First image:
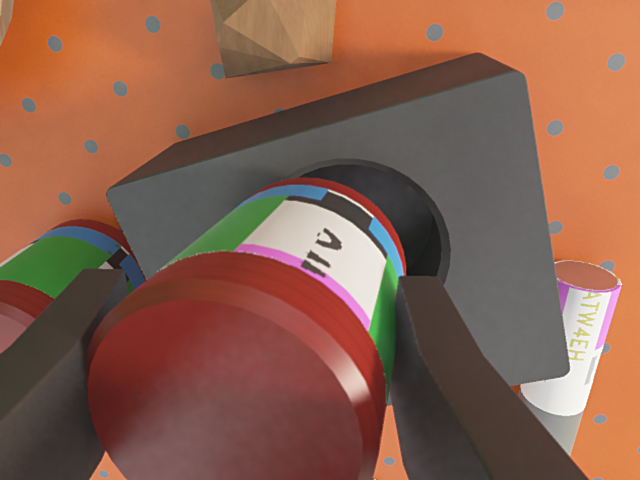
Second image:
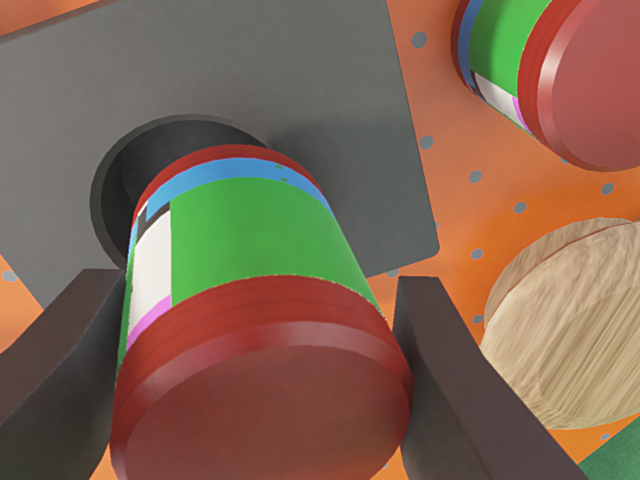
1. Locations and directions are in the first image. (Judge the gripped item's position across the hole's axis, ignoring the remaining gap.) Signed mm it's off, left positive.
7.8 mm

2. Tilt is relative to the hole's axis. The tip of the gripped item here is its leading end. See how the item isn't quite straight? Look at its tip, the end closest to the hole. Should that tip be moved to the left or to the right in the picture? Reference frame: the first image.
Left

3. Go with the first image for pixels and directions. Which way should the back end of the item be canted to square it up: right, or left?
It should be canted right.

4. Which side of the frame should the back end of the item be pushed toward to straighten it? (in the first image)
Right

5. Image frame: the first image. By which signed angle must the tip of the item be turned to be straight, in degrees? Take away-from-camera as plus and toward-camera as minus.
-2.3°

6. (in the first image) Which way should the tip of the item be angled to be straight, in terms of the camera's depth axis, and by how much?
Toward the camera, 2.3°
